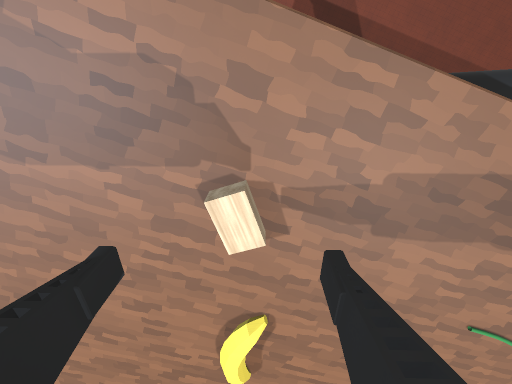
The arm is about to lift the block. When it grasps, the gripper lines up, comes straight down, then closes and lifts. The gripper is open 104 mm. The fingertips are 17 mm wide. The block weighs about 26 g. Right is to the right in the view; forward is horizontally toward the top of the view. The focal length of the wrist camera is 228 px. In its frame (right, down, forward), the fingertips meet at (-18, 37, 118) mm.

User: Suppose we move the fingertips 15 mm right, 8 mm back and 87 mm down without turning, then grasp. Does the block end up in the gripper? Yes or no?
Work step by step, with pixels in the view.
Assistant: Open fingertips: (194, 199) and (313, 201)
Their height above the table: 7 mm
Way in: clear.
The fingers overlap it by 15 mm from their tips.
Width at the pads: 34 mm
Once gripped, the pads press on it head-on.
Weight: about 26 g
Center of mass: (237, 218), 18 mm horizontally from the middle of where it's gripped
The pads can hold that.
Answer: Yes

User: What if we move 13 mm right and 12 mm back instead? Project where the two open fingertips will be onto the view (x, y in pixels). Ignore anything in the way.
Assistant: (150, 277) and (343, 281)

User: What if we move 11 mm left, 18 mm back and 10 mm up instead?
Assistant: (97, 300) and (299, 305)

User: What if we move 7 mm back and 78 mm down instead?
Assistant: (175, 203) and (298, 204)
